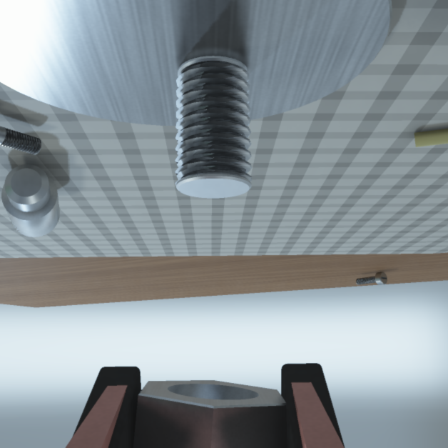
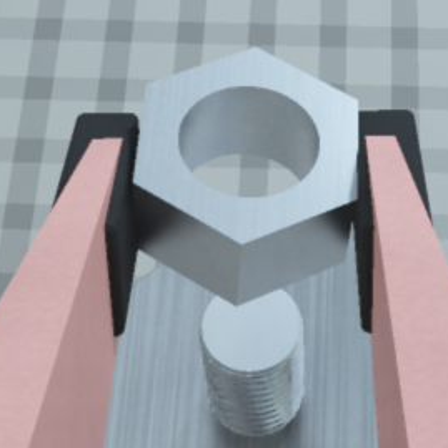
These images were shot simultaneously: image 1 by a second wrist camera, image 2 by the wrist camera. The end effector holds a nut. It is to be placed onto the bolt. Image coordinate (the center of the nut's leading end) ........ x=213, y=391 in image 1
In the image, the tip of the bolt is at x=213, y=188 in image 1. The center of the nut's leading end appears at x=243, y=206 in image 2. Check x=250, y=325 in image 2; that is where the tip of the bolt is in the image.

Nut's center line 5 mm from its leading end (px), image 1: x=211, y=420
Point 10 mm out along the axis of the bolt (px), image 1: x=214, y=237
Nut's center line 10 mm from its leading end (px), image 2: x=247, y=158
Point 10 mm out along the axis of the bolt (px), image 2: x=248, y=296
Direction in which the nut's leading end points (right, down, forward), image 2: [-0.10, 0.62, 0.78]
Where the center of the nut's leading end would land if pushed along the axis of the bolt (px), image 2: x=252, y=333
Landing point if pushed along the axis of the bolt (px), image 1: x=211, y=187
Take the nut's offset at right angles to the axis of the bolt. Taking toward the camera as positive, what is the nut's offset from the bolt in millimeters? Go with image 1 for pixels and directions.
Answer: 1.2 mm
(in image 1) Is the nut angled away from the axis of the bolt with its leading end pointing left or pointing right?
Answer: Right
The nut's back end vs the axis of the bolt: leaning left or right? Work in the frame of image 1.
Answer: Left
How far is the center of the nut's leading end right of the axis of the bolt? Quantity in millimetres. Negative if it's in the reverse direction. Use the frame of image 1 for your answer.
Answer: -0.4
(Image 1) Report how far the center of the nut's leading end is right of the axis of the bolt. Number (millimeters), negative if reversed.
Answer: -0.4
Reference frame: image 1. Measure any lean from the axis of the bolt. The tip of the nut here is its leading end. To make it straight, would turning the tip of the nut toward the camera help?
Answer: No
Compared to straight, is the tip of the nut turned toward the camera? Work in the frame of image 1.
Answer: Yes
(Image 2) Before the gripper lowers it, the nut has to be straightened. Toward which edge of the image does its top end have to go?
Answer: Left
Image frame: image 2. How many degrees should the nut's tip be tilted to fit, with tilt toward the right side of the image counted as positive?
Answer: 5°
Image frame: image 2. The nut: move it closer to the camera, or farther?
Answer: Farther
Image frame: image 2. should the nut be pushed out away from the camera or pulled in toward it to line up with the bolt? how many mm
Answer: pushed out away from the camera, 1.3 mm
